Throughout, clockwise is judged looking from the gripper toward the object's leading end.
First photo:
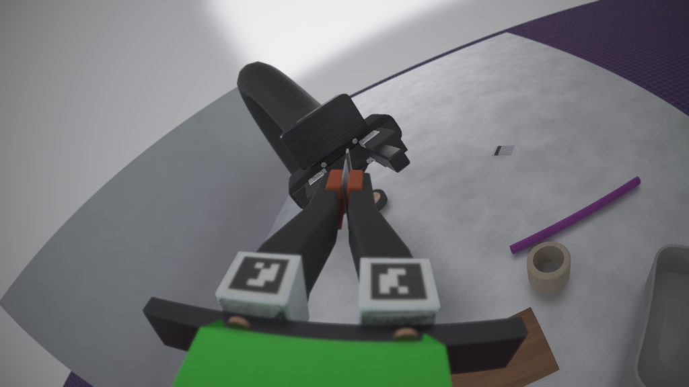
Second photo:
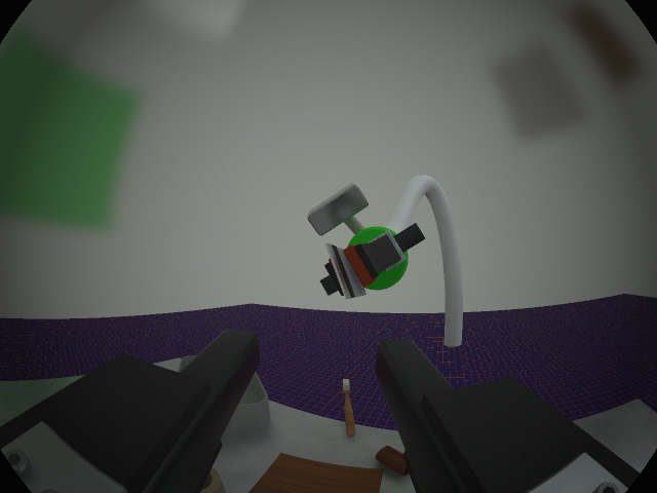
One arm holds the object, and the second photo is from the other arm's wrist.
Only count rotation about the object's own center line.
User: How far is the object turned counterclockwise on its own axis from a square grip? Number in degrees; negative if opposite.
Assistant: 7
